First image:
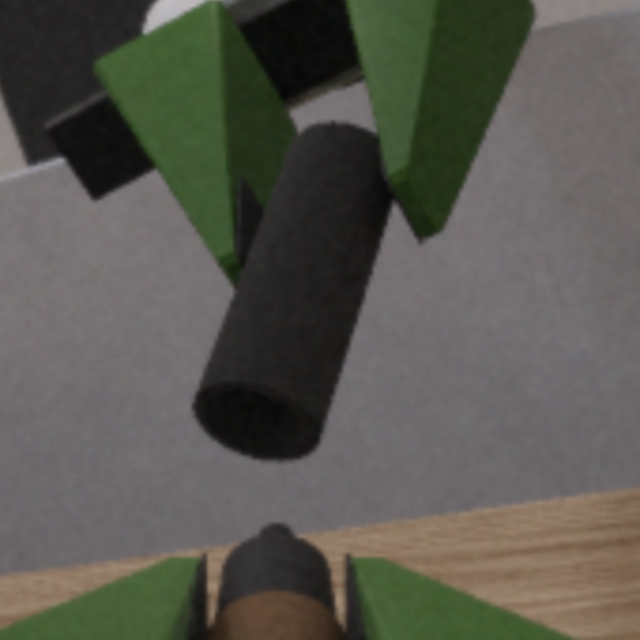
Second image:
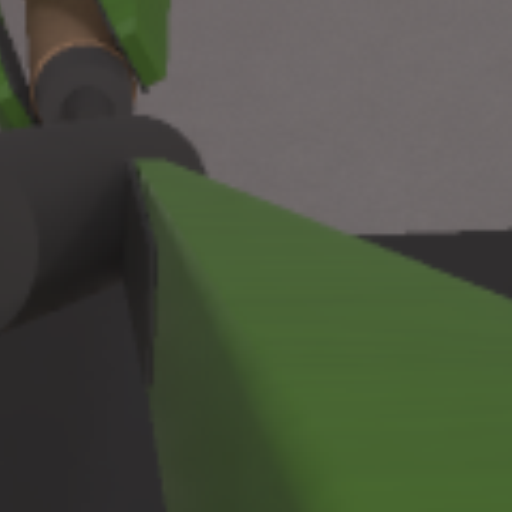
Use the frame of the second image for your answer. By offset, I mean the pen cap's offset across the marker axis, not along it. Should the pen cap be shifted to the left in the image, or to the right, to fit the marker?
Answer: It should be shifted to the left.
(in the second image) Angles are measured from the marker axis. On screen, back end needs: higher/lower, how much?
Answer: Lower, 10.3°
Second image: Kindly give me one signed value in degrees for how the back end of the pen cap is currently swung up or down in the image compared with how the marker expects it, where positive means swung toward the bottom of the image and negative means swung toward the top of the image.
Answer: -10.3°
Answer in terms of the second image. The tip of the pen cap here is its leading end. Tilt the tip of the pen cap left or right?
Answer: Left
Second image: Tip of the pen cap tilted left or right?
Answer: Right
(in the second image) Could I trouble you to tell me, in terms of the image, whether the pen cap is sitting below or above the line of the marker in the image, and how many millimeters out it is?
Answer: Below, 1 mm
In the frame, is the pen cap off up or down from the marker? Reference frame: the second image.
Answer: down
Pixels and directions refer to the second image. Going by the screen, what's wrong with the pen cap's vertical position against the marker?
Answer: It's low
